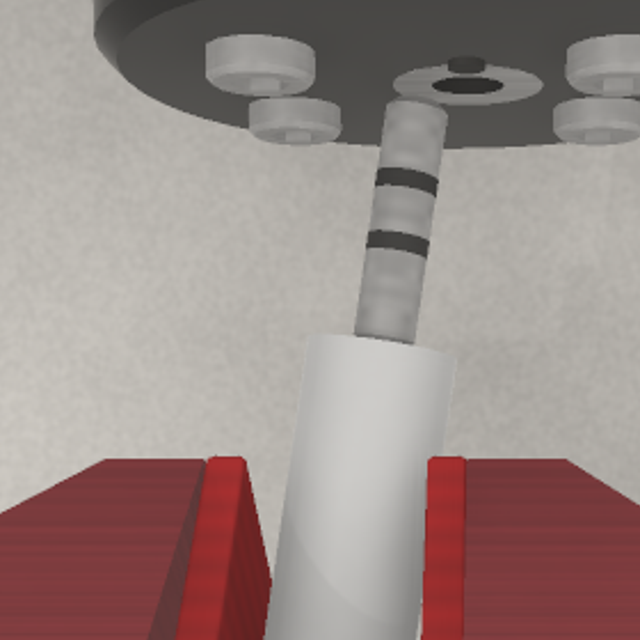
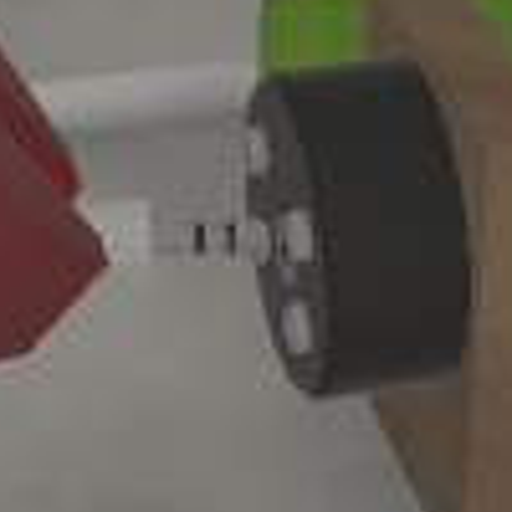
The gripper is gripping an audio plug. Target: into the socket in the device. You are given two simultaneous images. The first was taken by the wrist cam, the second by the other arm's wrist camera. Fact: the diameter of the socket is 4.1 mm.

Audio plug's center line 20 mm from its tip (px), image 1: [367, 453]
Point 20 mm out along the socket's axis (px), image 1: [468, 441]
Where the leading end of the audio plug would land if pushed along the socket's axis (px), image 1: [418, 85]

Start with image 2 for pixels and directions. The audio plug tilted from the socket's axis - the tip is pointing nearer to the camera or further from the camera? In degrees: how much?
5 deg nearer

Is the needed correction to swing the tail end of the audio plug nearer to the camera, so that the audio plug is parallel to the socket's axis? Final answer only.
Yes
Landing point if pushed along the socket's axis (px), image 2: [279, 235]
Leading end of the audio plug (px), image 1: [418, 102]
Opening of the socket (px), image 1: [467, 85]
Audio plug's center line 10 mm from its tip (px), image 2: [182, 238]

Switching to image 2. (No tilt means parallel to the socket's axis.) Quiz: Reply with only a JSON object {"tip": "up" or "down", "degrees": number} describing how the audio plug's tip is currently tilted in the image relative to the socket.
{"tip": "down", "degrees": 7}

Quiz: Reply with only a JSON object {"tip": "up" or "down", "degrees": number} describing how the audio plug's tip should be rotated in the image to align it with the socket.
{"tip": "up", "degrees": 7}
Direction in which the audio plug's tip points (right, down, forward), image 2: [1.00, -0.01, 0.02]
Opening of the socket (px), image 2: [285, 248]
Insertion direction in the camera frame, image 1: [0.00, -1.00, -0.07]
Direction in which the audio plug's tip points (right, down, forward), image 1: [0.15, -0.99, -0.01]

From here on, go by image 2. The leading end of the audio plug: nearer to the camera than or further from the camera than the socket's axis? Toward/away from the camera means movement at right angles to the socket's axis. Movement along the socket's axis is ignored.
Further

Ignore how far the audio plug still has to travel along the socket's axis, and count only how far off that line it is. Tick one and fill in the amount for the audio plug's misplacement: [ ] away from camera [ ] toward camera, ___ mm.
Away from camera, 2.3 mm
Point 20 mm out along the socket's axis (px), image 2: [110, 273]
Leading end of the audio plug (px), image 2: [271, 237]

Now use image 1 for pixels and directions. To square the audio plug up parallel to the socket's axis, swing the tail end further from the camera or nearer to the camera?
Further
